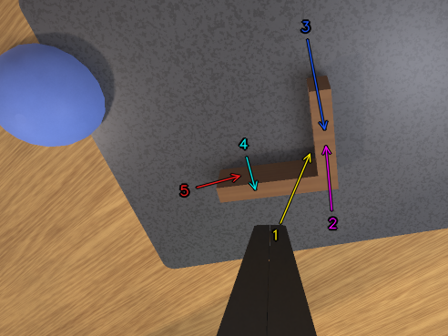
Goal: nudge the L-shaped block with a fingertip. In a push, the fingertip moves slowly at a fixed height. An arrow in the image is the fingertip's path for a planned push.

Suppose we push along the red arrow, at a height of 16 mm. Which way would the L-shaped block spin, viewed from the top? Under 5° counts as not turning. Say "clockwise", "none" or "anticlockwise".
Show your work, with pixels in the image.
The push goes from [196, 187] to [239, 176].
In the image, it goes mostly right.
The center of mass is at [295, 158].
The push's line passes through the center of mass.
Pushing right, through the center of mass, slides it with almost no turn.
Answer: none
